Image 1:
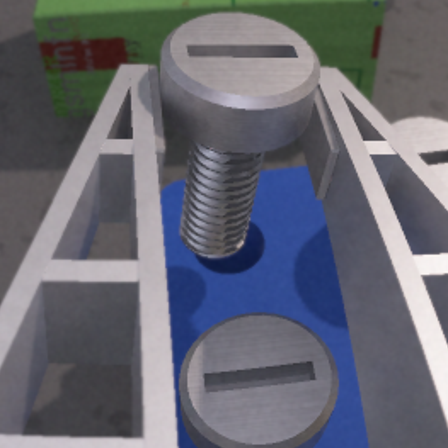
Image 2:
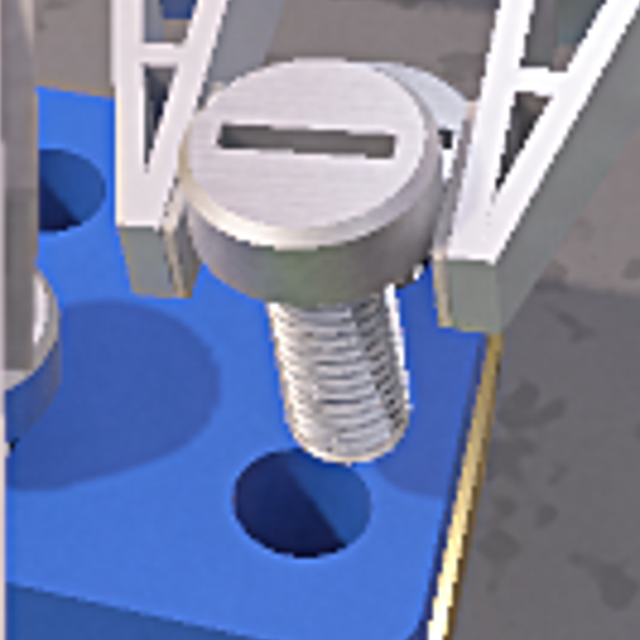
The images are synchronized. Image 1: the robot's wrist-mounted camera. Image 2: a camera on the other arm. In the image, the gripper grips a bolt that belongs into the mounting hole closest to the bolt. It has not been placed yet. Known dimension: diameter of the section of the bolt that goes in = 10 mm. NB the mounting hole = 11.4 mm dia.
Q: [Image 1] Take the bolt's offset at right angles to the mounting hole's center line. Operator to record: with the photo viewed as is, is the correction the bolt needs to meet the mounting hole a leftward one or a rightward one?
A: Rightward
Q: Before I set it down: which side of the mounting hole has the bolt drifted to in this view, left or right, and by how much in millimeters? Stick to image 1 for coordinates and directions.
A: Left, 2.5 millimeters
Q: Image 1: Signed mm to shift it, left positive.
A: -2.5 mm
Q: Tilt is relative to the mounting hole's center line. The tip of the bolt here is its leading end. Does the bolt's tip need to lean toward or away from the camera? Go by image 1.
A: It needs to lean away from the camera.
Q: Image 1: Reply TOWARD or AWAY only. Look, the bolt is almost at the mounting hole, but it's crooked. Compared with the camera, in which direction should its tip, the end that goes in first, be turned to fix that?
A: AWAY
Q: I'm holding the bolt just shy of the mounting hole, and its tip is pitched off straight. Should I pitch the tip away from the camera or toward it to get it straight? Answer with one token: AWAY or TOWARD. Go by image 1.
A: AWAY
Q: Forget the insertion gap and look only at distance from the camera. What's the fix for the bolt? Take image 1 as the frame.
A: Move it away from the camera.
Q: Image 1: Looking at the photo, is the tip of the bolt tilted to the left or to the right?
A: To the left.
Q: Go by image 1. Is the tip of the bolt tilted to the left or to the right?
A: The tip is tilted to the left.
